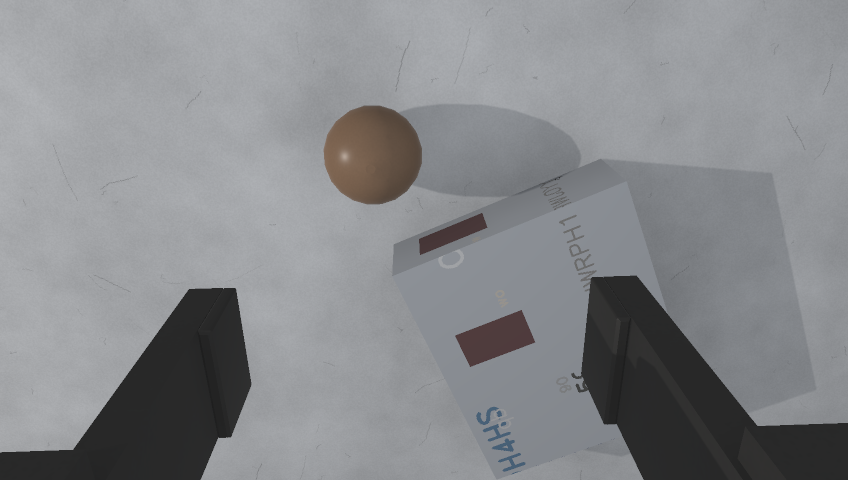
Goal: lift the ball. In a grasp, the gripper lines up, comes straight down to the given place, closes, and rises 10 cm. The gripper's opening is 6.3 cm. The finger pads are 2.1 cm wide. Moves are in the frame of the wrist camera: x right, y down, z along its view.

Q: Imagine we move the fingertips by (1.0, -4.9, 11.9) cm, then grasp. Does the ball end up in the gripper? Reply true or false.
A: false
